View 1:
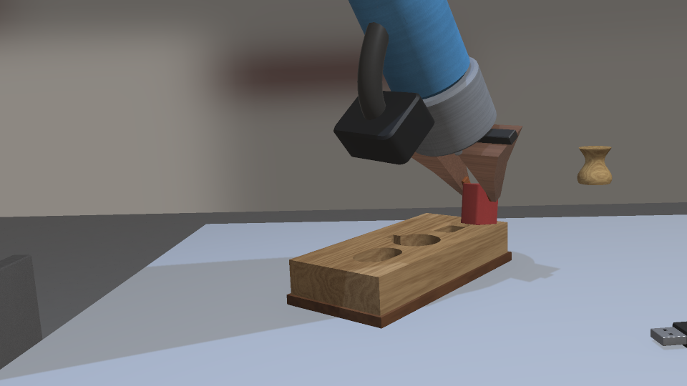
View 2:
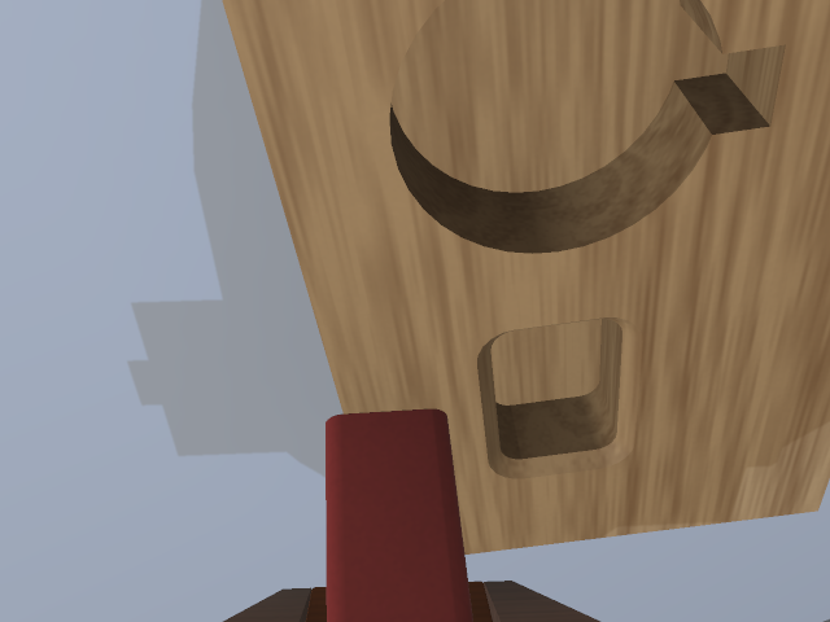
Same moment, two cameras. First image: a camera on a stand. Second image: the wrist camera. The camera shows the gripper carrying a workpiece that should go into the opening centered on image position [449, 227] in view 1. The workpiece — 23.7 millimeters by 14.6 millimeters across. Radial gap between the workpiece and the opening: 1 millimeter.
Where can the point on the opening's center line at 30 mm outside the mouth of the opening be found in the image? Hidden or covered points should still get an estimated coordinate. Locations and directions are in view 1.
(448, 185)
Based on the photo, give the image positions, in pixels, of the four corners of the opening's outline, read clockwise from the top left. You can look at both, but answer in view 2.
(491, 345), (627, 326), (619, 457), (503, 472)
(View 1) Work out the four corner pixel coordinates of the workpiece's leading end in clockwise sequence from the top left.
(459, 222), (480, 221), (497, 223), (477, 225)
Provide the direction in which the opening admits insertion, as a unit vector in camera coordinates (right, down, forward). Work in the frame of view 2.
[-0.06, -0.65, 0.75]
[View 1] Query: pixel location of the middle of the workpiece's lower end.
(478, 223)
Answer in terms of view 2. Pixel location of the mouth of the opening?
(560, 405)
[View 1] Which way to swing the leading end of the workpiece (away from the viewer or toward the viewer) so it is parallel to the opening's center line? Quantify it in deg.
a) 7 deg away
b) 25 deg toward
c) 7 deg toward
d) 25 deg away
a
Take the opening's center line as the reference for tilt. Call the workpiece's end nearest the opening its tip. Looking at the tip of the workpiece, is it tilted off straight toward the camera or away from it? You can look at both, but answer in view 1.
Toward
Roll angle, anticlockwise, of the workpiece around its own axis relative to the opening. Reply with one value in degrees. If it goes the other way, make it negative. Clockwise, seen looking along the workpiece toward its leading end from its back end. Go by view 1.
-8
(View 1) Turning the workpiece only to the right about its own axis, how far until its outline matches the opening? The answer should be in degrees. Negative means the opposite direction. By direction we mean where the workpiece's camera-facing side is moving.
8
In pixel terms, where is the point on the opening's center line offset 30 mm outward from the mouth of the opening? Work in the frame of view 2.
(617, 621)
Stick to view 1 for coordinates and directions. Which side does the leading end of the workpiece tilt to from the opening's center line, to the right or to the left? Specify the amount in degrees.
Left, 4 deg
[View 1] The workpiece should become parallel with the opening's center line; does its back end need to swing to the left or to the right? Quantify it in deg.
Left, 4 deg
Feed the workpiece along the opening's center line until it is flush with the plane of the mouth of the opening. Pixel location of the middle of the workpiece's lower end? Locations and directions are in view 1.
(478, 230)
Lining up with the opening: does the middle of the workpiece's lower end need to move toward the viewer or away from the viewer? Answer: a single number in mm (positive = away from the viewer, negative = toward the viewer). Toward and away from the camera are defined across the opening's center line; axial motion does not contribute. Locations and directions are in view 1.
11.4
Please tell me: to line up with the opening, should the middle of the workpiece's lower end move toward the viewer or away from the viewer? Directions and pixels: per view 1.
Away
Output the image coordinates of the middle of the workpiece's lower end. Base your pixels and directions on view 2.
(387, 461)
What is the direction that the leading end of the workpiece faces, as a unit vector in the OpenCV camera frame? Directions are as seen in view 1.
[-0.04, 1.00, 0.06]
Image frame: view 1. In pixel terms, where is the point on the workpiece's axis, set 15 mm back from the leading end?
(480, 201)
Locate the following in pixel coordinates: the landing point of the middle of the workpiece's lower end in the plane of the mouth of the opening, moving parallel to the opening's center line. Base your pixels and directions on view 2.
(386, 430)
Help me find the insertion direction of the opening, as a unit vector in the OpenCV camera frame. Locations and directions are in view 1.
[0.05, 0.98, 0.18]
